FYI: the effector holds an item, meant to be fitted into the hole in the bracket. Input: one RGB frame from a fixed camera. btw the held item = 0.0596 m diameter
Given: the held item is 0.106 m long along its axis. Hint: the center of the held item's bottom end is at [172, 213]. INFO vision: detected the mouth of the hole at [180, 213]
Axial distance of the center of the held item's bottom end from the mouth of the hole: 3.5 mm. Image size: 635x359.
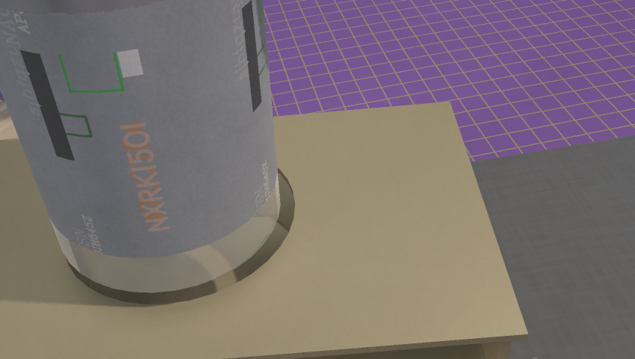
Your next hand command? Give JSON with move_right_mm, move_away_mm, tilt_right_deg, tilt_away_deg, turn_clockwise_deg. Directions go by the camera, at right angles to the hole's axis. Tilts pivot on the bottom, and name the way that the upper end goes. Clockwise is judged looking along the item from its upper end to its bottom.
{"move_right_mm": 2.1, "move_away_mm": 3.2, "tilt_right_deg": -2, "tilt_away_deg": 1, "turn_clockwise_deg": 0}
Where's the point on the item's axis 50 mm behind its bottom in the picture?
[136, 53]
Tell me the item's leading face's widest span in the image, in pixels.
208 px
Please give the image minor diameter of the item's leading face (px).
135 px
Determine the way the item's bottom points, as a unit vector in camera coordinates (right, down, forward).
[0.03, 0.76, 0.65]
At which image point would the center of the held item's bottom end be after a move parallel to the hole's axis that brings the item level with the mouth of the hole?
[174, 223]
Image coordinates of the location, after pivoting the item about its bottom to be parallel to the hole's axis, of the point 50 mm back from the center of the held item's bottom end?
[127, 54]
